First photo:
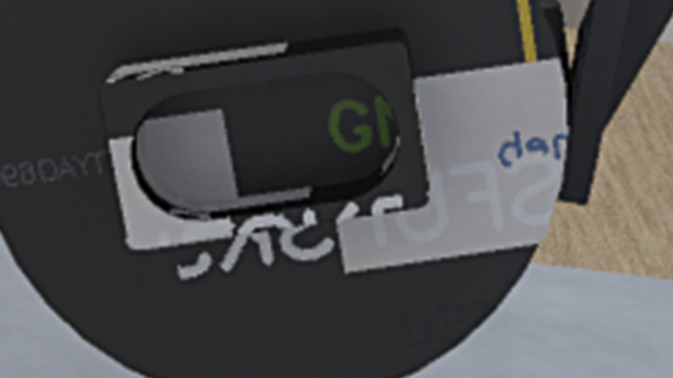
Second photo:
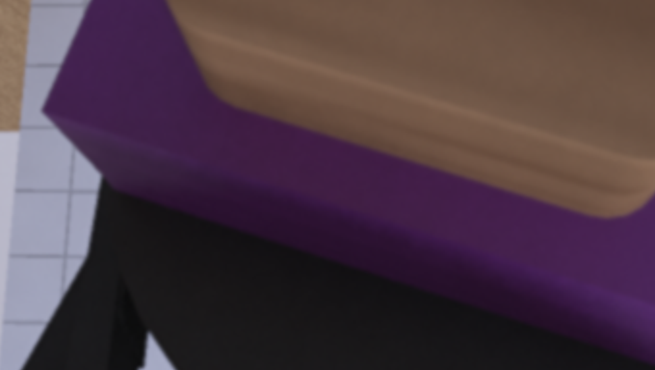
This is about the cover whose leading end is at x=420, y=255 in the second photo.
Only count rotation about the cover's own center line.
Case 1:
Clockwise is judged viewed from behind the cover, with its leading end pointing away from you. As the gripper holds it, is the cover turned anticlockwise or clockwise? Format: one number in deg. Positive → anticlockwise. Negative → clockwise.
-19
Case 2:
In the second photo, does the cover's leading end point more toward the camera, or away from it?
Away
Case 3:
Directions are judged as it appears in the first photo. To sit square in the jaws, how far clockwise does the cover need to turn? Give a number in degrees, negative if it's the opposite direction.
19
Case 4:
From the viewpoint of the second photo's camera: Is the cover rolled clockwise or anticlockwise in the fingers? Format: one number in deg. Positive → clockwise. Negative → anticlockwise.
19
